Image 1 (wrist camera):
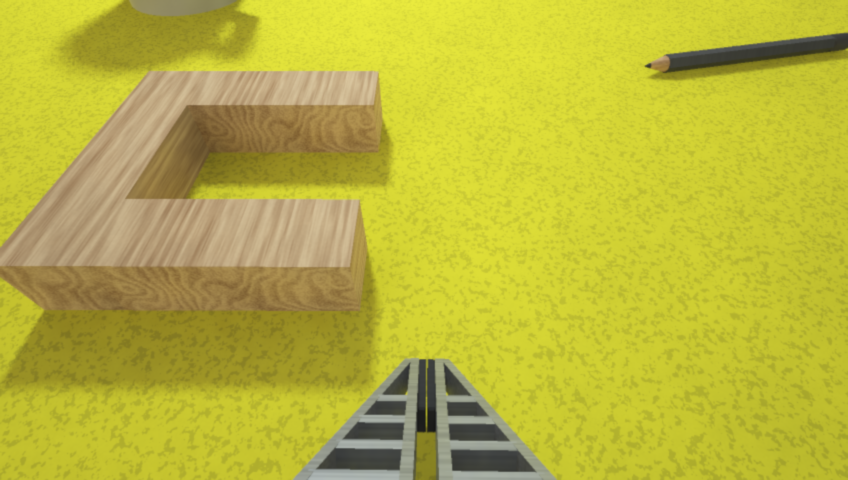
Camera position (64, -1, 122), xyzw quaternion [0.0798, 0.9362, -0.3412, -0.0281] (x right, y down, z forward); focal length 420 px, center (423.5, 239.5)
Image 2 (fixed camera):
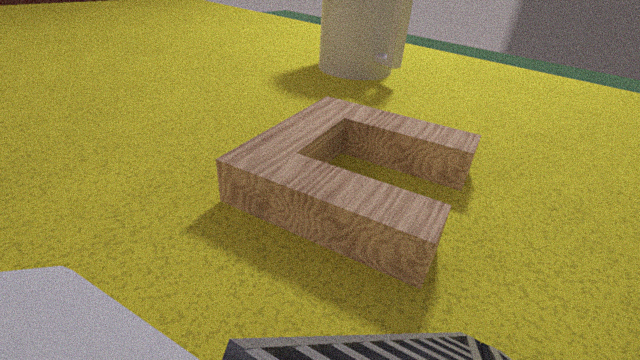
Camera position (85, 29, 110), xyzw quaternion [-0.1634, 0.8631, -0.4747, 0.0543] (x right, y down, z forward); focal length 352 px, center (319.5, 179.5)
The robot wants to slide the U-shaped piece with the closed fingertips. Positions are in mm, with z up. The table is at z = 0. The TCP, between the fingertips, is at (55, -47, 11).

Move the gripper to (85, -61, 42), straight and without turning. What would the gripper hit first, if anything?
Nothing

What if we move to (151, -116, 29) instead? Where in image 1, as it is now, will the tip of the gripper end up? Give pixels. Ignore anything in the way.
(94, 190)

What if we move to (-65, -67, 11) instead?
(768, 252)

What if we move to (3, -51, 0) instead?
(588, 343)
